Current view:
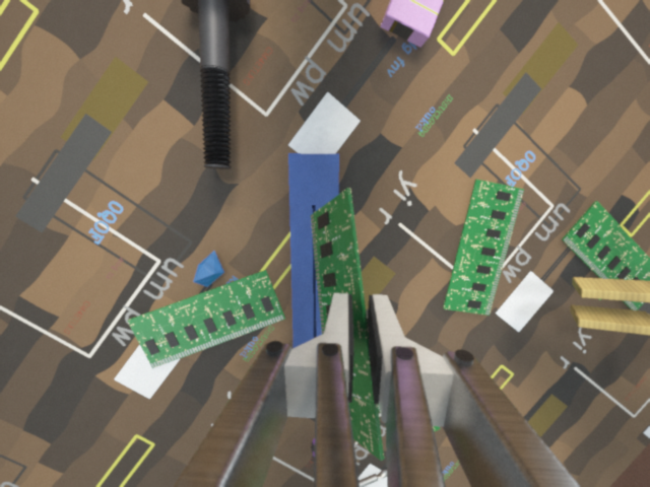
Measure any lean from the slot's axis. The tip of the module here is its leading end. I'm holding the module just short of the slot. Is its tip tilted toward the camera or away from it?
Away from the camera.
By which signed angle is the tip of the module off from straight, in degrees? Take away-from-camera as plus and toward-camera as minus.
+15.9°
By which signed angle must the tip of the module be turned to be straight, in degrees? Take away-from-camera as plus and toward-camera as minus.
-15.9°
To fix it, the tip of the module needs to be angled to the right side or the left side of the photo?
It needs to be angled to the right side.
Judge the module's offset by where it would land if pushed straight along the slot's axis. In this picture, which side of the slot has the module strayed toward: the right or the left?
It has strayed toward the left.
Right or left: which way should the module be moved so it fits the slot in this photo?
right
